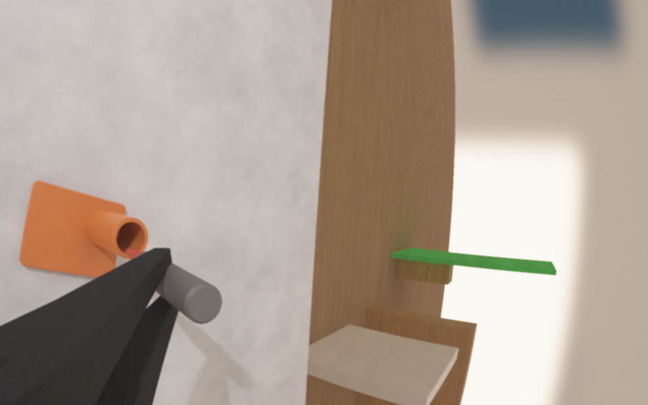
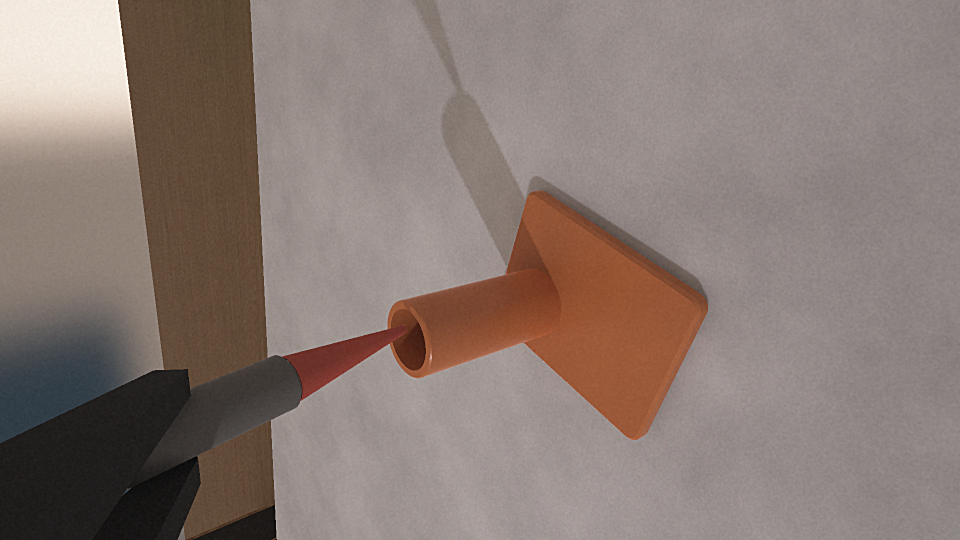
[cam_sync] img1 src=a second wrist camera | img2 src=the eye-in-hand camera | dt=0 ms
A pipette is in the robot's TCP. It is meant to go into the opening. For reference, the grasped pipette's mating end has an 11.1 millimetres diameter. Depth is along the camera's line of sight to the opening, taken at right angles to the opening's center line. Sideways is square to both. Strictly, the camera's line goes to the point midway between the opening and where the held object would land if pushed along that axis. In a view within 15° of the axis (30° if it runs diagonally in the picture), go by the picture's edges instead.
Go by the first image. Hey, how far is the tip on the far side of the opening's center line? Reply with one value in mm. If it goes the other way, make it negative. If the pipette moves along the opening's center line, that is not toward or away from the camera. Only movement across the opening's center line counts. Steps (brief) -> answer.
The first image: tip at [128, 250], opening at [131, 238]
The second image: tip at [404, 329], opening at [407, 339]
Let g be the gap along the axis, d the offset away from the first image's camera, and s the offset downward in the first image
s ≈ 6.7 mm
In the first image it looks 0.4 mm out along the axis: 0.45 g + 0.89 d - 0.03 s = 0.4
In the second image it looks 0.1 mm out along the axis: 0.87 g + 0.29 d - 0.4 s = 0.1
Solving: g = 3.6 mm, d = -1.1 mm
Answer: -1.1
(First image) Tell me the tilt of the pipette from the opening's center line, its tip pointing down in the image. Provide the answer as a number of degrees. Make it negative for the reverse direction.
-4
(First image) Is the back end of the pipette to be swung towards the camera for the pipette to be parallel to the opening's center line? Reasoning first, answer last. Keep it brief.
If it were straight, the pipette would be seen about 27° from end-on
It's seen about 17° from end-on
Its back end leans 27 - 17 = 10° towards the camera, so its tip points away from the camera
Answer: no
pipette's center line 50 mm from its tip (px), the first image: [157, 272]
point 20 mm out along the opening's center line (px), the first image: [147, 244]
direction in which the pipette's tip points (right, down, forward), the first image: [-0.72, -0.03, 0.70]
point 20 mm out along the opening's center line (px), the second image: [342, 358]
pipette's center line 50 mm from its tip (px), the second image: [229, 405]
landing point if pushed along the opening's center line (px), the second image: [415, 326]
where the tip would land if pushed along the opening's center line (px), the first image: [125, 249]
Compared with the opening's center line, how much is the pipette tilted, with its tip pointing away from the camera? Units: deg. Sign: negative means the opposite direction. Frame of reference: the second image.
9
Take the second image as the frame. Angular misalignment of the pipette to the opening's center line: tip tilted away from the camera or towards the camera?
away
